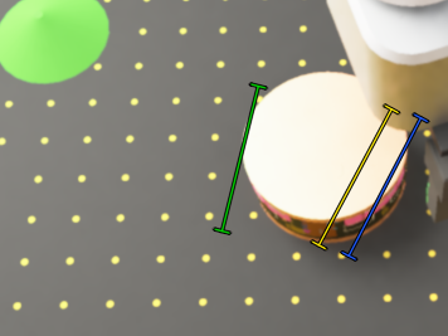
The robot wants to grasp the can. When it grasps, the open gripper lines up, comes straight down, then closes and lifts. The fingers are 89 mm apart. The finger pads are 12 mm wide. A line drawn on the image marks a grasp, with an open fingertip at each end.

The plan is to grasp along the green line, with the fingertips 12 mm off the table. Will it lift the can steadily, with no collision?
No
